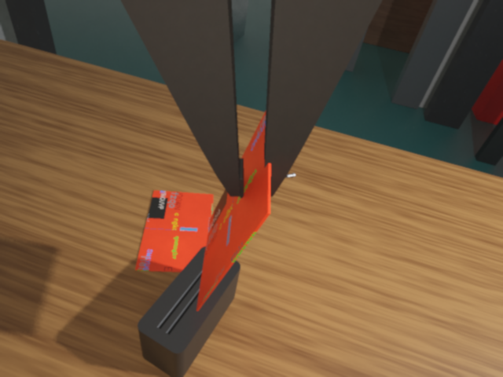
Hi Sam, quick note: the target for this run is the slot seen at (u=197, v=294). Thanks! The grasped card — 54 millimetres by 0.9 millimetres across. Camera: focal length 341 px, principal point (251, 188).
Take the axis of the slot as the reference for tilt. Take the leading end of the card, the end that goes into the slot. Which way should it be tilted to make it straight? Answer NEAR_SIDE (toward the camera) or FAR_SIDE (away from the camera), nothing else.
NEAR_SIDE
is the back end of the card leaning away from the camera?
no
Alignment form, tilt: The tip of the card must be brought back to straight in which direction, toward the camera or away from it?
The tip must be brought back 9.0° toward the camera.
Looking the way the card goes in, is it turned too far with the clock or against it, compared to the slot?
Against it
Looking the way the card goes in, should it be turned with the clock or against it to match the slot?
With it
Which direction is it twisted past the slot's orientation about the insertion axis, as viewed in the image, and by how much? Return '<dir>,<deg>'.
counterclockwise,27.2
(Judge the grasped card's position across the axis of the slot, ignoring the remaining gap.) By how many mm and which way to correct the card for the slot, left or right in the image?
2.6 mm left
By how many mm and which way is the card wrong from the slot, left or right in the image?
2.6 mm right
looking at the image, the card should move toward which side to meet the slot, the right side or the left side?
the left side
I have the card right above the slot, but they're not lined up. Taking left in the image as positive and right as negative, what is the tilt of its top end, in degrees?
-12.8°
